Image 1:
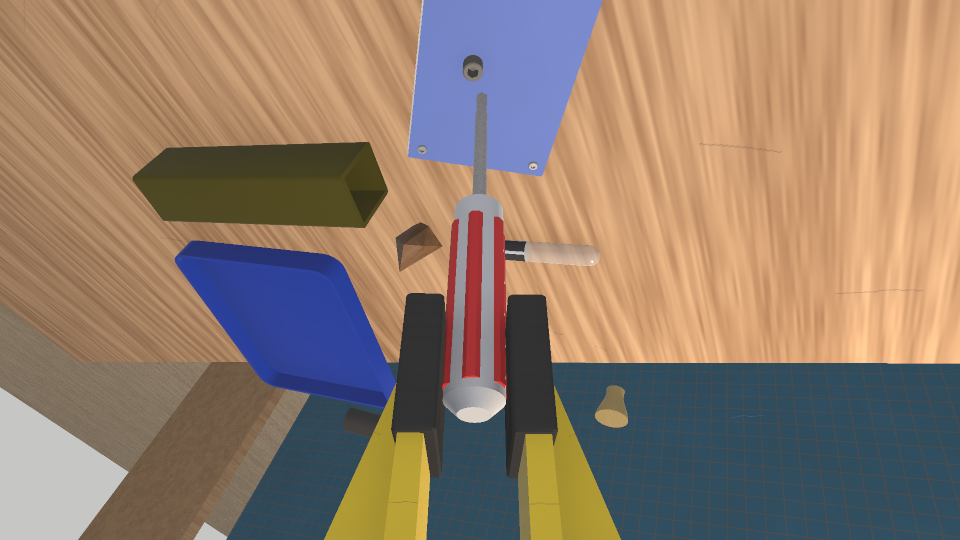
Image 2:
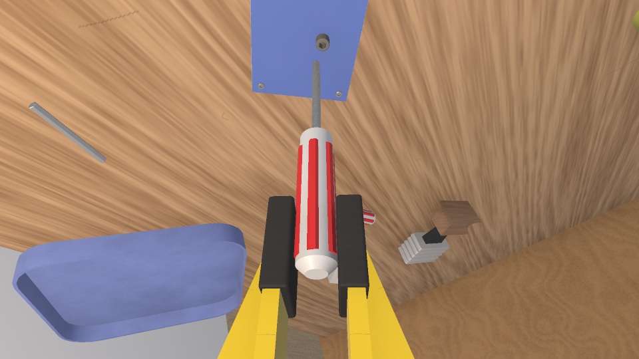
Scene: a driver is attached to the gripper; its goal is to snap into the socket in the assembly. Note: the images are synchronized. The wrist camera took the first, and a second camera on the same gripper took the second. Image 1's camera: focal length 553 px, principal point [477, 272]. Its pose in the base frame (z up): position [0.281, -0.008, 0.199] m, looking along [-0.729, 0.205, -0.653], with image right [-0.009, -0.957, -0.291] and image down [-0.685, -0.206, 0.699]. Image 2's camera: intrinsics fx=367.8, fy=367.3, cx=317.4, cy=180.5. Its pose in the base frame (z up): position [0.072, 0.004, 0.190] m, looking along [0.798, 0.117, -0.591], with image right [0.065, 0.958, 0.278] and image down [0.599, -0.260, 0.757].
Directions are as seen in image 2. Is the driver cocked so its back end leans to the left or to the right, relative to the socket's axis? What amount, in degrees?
right, 1 deg
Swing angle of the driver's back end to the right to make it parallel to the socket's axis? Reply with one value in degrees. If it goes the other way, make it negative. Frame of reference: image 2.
-1
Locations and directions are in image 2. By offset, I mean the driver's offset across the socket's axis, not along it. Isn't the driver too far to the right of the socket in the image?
No
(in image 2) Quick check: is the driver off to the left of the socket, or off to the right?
It's off to the left.
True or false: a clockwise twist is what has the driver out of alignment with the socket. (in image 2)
False
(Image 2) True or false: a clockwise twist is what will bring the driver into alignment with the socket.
True
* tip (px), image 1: [481, 96]
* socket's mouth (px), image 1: [472, 72]
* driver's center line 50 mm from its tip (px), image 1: [479, 197]
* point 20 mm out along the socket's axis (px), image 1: [472, 104]
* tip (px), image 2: [316, 63]
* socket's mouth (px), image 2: [322, 45]
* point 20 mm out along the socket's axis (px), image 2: [322, 66]
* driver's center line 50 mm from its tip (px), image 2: [316, 129]
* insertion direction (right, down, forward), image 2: [0.01, -0.77, 0.64]
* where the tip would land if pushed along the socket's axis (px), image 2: [316, 46]
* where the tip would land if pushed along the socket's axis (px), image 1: [481, 71]
